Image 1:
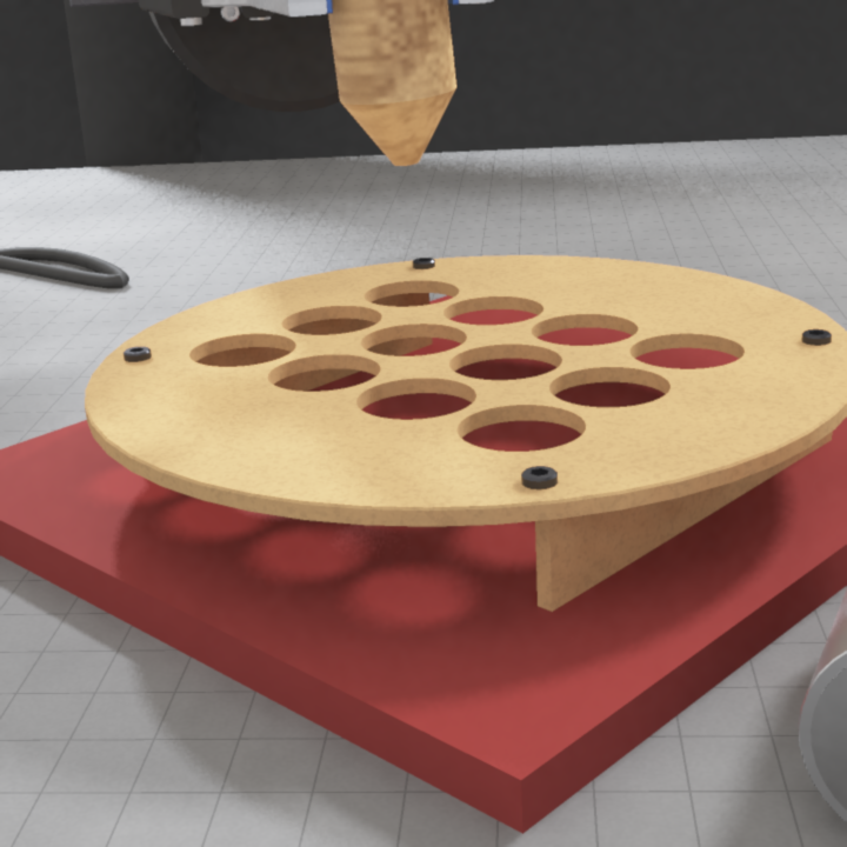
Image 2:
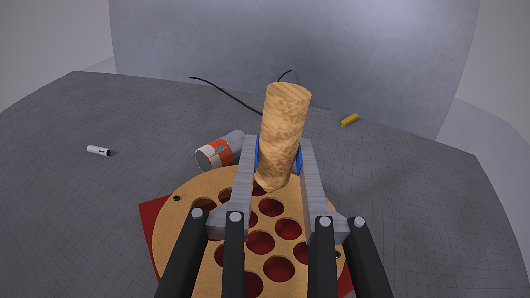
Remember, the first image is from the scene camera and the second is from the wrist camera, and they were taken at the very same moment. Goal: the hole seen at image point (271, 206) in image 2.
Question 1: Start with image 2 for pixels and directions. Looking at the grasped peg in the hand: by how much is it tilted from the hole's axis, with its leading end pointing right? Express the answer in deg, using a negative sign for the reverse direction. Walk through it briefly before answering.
Leading end at (268, 190)
50 mm back along its center line: (281, 127)
If it were straight, that would be at (276, 126)
The difference has a component of 5.5 px right
At about 1.86 px/mm, that's 5.5 / 1.86 = 3.0 mm
Its upper end leans asin(3.0 / 50) = 3° that way, so its leading end points left
=> -3

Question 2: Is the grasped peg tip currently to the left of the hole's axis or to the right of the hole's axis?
Left

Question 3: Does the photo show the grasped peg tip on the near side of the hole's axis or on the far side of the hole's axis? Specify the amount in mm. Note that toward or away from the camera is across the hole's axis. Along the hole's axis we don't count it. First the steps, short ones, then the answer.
Image 2: leading end at (268, 190), hole at (271, 206)
Image 1: leading end at (406, 163), hole at (416, 398)
Let g be the gap along the axis, d the offset away from image 2's camera, and s the offset to the right in image 2
s ≈ -3.4 mm
In image 2 it looks 10.1 mm out along the axis: 0.64 g + 0.77 d + 0.01 s = 10.1
In image 1 it looks 45.5 mm out along the axis: 0.94 g - 0.34 d - 0.04 s = 45.5
Solving: g = 40.8 mm, d = -20.7 mm
=> 20.7 mm to the near side
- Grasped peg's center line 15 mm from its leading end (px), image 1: (397, 84)
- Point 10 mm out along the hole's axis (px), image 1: (413, 347)
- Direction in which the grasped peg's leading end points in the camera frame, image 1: [0.11, 0.92, 0.37]
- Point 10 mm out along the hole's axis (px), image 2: (272, 198)
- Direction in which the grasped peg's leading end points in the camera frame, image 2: [-0.13, 0.80, 0.59]
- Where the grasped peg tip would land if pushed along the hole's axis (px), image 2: (264, 225)
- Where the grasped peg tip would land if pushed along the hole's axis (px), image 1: (418, 362)
